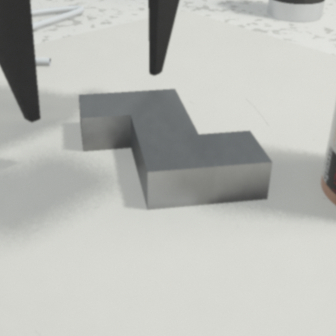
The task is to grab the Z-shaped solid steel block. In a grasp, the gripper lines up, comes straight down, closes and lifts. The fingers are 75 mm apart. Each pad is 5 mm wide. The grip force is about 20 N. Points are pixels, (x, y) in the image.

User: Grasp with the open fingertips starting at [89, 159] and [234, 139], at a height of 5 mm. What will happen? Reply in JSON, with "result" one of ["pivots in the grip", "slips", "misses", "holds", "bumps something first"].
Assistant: {"result": "holds"}
